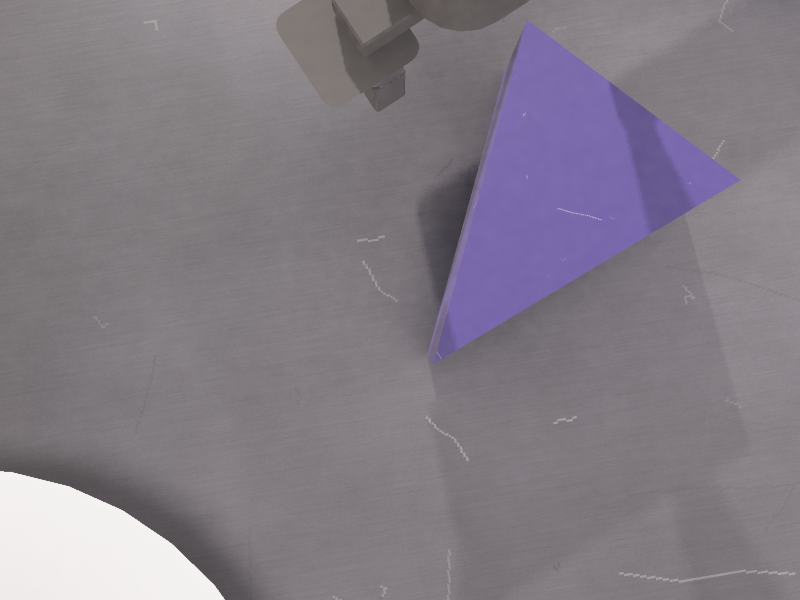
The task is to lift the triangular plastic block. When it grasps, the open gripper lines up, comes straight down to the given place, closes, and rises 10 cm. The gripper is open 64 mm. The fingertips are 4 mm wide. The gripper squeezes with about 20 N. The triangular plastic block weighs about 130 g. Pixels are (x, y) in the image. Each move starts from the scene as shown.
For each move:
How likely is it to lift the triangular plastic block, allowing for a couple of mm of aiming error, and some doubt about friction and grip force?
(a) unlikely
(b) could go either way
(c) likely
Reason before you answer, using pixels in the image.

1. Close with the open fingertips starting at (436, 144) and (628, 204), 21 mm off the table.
Way in: a finger hits the triangular plastic block at (650, 204).
Answer: a

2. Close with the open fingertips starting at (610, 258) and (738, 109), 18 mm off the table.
Way in: a finger hits the triangular plastic block at (623, 247).
Answer: a
